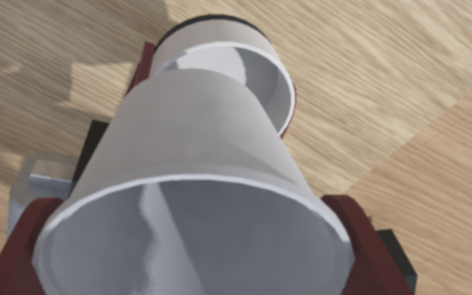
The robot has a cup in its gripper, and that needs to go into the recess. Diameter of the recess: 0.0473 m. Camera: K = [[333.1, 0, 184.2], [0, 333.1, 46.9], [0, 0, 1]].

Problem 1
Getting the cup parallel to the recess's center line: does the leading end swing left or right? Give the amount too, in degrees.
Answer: Left, 1.8°

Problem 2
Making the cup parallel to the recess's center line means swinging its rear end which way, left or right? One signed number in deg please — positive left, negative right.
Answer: -1.8

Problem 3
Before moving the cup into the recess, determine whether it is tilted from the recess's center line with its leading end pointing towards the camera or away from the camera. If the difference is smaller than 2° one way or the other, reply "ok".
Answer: ok

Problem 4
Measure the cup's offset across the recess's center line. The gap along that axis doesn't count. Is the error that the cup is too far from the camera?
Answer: No

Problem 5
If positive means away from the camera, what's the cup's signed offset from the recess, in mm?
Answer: -4.4 mm
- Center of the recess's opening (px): (219, 109)
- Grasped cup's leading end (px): (190, 131)
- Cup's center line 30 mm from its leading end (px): (191, 232)
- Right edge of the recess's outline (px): (291, 101)

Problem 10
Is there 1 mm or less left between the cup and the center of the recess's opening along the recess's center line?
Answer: No
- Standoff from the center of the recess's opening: 14.0 mm
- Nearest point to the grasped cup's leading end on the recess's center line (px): (224, 139)
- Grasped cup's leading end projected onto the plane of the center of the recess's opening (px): (188, 102)
